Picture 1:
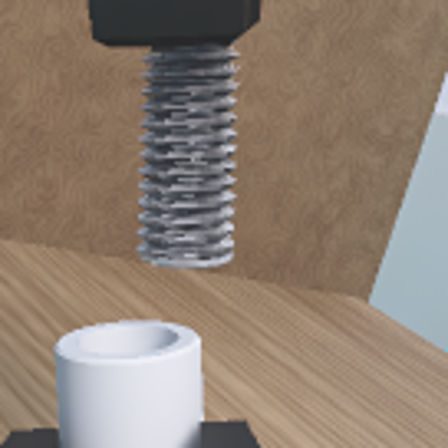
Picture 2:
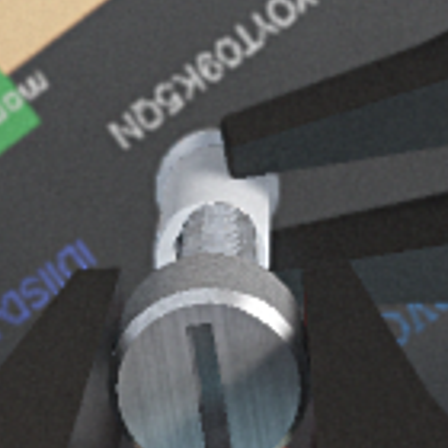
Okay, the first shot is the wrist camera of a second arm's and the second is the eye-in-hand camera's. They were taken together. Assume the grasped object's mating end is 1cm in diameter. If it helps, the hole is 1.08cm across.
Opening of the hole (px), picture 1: (127, 339)
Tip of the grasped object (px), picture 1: (185, 258)
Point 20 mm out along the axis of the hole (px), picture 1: (118, 147)
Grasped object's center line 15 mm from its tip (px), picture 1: (188, 110)
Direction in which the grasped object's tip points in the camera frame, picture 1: [-0.02, 0.99, 0.12]
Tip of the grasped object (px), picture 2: (219, 238)
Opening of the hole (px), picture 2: (211, 257)
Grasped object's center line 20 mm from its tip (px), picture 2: (214, 305)
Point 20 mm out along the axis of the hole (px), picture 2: (205, 333)
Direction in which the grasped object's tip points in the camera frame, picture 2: [-0.03, -0.15, 0.99]
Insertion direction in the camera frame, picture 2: [-0.02, -0.22, 0.98]
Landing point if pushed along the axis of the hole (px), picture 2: (221, 209)
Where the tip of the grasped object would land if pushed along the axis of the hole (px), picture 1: (189, 342)
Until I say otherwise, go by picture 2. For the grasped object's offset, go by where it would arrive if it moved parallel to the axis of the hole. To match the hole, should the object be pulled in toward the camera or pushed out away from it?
Pushed out
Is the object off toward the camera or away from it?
toward
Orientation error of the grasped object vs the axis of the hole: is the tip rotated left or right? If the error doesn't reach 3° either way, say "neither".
neither
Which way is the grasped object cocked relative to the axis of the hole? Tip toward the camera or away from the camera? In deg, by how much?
3.9° away
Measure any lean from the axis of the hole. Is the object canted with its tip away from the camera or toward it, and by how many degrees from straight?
Tip away from the camera, 3.9°
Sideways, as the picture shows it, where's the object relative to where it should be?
Too far right
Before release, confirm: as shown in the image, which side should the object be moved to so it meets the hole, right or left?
Left
